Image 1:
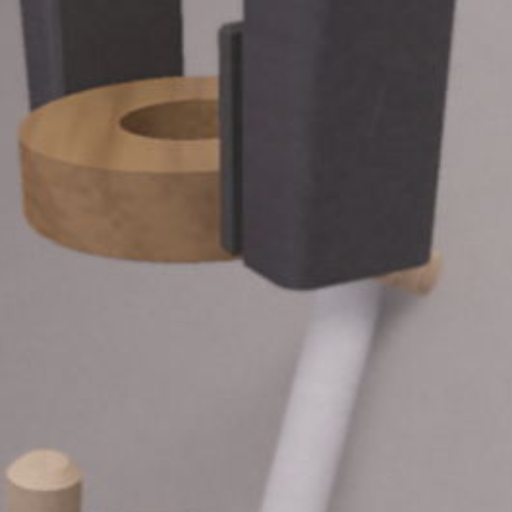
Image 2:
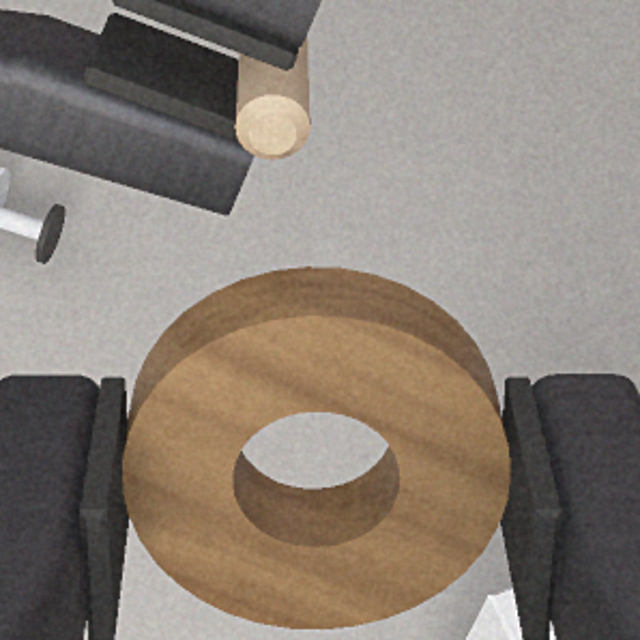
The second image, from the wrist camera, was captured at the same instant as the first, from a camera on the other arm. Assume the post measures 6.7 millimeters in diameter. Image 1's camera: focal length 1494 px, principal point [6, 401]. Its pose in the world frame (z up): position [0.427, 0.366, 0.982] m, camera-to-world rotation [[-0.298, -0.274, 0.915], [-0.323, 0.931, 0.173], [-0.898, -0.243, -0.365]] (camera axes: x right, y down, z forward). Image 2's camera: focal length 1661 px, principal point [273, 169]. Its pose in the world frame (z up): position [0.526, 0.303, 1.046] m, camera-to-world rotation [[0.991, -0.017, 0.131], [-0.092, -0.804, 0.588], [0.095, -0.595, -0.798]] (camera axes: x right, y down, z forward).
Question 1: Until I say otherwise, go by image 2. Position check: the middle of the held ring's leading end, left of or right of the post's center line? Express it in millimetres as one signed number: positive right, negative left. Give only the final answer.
3.4
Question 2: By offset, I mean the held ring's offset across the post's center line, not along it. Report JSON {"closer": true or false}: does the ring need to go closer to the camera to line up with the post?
{"closer": true}
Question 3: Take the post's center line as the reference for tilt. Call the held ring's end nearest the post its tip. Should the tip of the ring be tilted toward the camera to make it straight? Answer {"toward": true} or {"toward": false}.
{"toward": true}
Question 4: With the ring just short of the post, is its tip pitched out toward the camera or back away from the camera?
Back away from the camera
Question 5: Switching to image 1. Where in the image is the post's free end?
[44, 460]
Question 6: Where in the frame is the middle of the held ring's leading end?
[197, 203]
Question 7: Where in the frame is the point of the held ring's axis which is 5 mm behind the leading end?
[196, 148]
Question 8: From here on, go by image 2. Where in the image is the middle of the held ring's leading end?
[314, 424]
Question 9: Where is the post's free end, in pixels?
[272, 134]
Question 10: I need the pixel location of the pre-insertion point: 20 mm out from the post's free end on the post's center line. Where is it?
[271, 261]
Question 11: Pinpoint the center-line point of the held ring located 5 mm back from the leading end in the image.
[315, 461]
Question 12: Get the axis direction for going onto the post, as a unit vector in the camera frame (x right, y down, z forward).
[0.01, -0.52, 0.85]
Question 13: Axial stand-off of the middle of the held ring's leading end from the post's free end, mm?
21.1 mm
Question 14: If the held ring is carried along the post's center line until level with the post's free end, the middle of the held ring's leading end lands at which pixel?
[310, 278]
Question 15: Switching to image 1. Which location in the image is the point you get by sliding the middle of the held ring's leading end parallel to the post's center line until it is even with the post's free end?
[186, 419]
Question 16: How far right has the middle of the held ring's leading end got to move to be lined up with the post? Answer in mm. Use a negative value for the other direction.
-12.7
